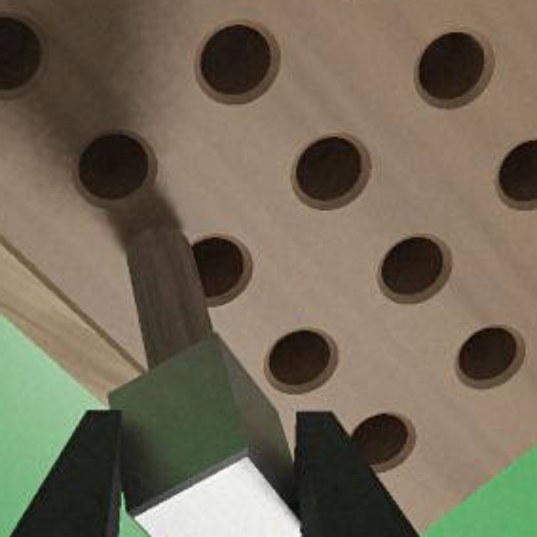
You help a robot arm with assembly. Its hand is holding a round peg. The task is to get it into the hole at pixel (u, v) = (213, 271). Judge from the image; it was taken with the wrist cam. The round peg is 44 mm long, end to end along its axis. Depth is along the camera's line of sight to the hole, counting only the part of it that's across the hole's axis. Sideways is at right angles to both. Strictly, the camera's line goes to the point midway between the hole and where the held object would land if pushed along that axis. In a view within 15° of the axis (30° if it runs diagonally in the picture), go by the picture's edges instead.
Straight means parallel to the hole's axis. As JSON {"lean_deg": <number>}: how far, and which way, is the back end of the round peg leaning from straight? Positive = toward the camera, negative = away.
{"lean_deg": -5}

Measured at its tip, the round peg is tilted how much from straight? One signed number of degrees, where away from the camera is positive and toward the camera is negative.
-5°

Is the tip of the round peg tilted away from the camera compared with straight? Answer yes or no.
no

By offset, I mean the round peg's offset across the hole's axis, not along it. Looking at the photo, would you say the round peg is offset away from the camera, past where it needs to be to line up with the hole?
No

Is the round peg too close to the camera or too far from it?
Too close

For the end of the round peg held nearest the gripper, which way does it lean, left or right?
left

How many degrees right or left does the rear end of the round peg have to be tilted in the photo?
6° right.

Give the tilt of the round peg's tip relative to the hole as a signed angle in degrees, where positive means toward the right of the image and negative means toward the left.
+6°

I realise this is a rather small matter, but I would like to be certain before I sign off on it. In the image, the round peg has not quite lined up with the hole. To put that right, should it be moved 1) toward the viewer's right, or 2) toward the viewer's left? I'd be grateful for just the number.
1

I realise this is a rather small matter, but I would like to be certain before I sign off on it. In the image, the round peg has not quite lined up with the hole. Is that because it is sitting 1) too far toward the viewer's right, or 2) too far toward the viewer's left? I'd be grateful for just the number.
2

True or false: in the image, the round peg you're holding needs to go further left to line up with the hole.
False
